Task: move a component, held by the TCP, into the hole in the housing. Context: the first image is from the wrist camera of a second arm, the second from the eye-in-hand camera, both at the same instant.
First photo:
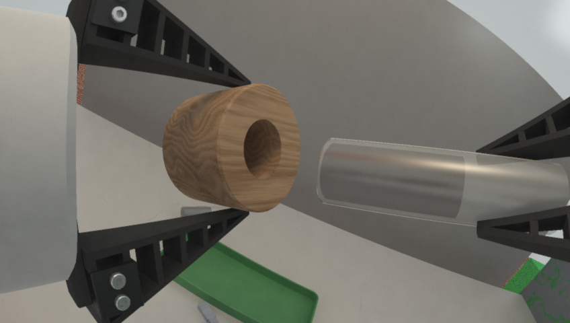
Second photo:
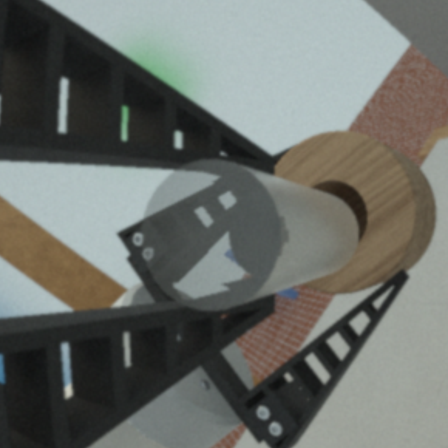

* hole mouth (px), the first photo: [264, 149]
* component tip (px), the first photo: [327, 170]
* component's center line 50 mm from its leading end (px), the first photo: [454, 186]
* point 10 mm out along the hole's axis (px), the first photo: [282, 149]
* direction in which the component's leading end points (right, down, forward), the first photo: [-0.88, -0.11, 0.46]
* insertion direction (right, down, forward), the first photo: [-0.82, -0.04, 0.57]
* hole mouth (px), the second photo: [331, 217]
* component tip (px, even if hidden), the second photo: [318, 234]
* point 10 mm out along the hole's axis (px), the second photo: [322, 217]
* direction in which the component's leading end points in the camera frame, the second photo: [0.16, -0.07, 0.98]
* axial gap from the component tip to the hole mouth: 31 mm
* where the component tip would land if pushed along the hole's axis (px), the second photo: [347, 232]
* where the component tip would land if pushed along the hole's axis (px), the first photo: [265, 166]

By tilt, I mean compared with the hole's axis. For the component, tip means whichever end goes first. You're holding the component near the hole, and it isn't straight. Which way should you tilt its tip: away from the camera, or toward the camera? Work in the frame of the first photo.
away

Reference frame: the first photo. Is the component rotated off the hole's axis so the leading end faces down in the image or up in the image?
up

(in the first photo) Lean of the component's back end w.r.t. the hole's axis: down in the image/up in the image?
down

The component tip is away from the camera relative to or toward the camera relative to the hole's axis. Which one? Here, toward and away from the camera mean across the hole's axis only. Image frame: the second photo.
toward

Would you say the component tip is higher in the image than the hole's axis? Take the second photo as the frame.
no
